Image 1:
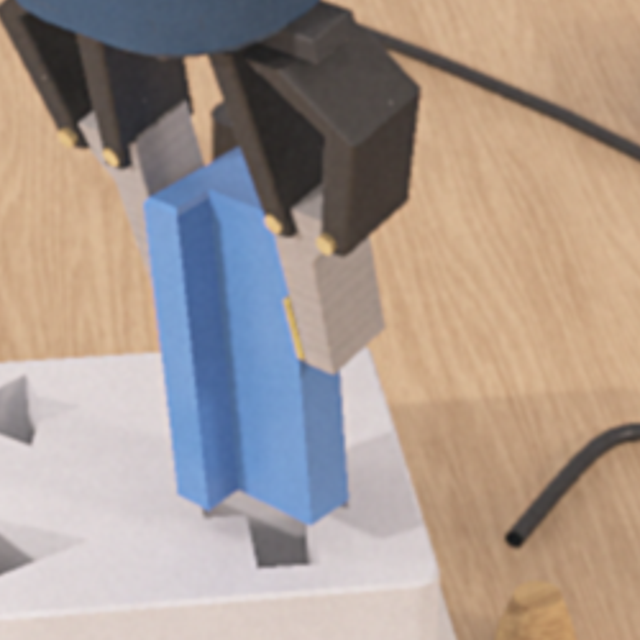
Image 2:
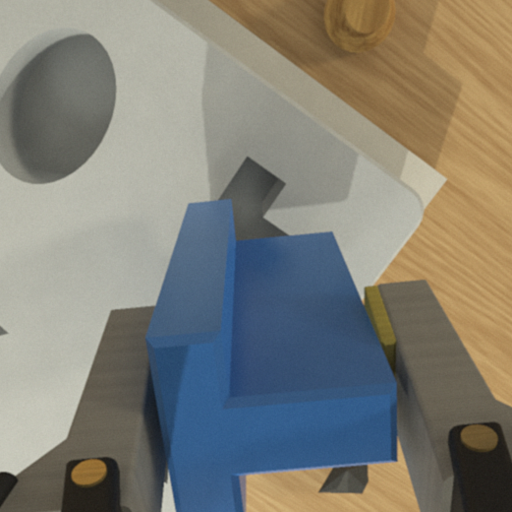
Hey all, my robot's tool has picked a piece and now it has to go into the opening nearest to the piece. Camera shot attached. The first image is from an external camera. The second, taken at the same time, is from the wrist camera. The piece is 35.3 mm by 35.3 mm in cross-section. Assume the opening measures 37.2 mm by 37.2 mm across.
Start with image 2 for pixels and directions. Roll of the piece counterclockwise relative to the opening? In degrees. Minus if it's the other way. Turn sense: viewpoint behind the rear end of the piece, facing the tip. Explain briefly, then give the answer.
Across its tip, its midline runs from (202, 268) to (328, 256)
Matched to the opening, that would run from (212, 227) to (316, 296)
So it's rolled about 40° counterclockwise
Answer: +40
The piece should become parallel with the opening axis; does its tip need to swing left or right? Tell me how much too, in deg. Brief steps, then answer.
Tip at (265, 262)
50 mm back along its center line: (272, 341)
If it were straight, that would be at (271, 321)
The difference has a component of 1.1 px right
At about 5.16 px/mm, that's 1.1 / 5.16 = 0.2 mm
Its rear end leans asin(0.2 / 50) = 0° that way
Answer: 0°
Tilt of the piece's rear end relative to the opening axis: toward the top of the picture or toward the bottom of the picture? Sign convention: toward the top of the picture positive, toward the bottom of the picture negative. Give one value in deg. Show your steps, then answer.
Tip at (265, 262)
50 mm back along its center line: (272, 341)
If it were straight, that would be at (271, 321)
The difference has a component of 20.7 px toward the bottom of the picture
At about 4.91 px/mm, that's 20.7 / 4.91 = 4.2 mm
Its rear end leans asin(4.2 / 50) = 5° that way, so its tip points toward the top of the picture
Answer: -5
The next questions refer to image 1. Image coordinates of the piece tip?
(278, 491)
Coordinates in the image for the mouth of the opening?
(279, 525)
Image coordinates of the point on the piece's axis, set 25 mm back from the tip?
(270, 407)
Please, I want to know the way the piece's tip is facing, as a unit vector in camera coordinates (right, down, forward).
[0.05, 0.79, 0.61]
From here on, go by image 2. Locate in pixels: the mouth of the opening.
(264, 253)
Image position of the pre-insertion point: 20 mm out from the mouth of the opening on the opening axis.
(266, 270)
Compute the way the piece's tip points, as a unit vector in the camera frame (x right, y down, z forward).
[-0.01, -0.41, 0.91]
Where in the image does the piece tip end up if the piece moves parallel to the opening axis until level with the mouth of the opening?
(264, 254)
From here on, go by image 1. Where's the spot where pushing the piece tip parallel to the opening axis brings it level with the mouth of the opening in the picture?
(278, 525)
